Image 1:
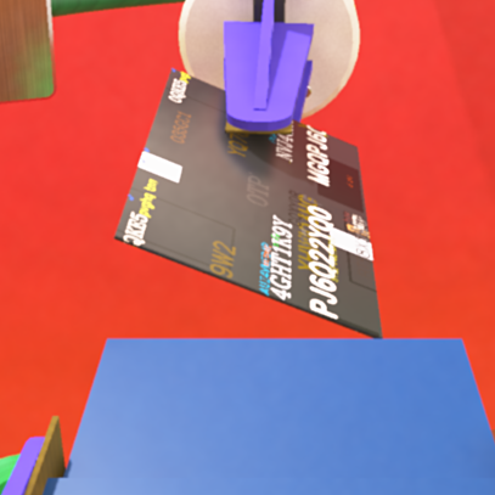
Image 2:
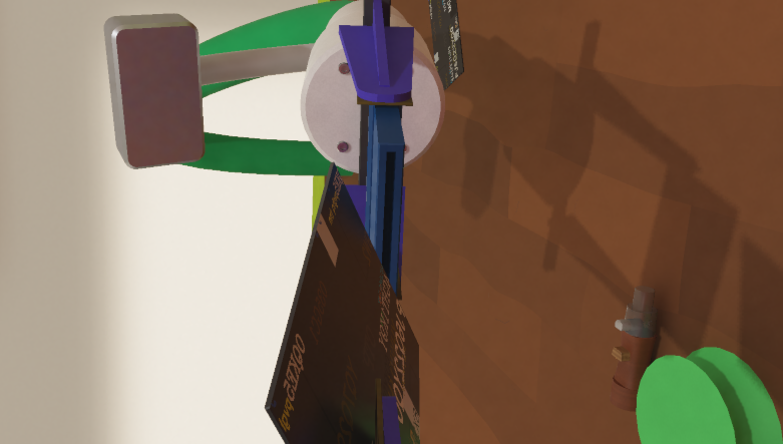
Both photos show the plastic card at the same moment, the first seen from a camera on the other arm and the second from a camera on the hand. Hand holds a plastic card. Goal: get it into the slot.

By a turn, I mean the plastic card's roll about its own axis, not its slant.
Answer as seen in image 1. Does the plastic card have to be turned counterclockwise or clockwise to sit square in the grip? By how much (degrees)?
Counterclockwise, 23 deg

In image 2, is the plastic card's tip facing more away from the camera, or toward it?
Away

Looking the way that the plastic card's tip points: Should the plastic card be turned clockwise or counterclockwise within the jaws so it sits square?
Clockwise

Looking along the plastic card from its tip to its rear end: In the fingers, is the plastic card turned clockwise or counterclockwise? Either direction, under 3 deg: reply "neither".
Clockwise
